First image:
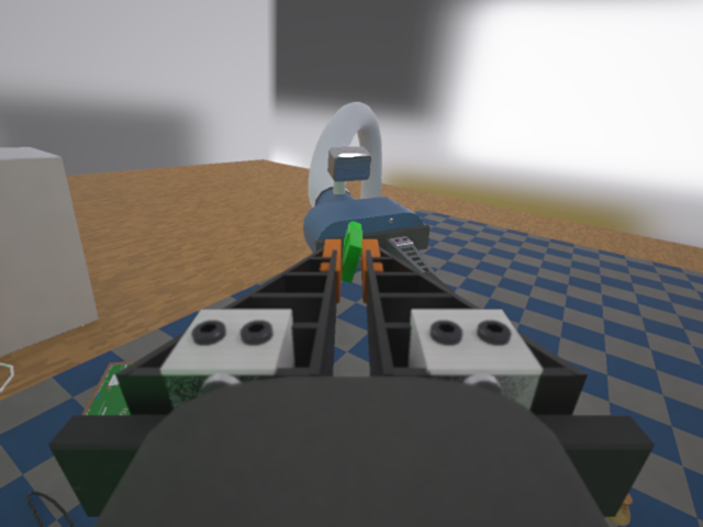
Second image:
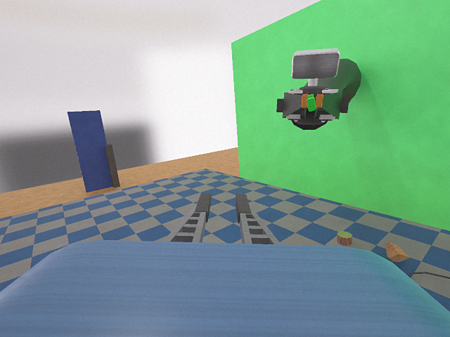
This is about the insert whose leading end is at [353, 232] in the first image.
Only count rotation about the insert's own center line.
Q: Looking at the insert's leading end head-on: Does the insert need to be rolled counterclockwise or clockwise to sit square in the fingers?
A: Clockwise
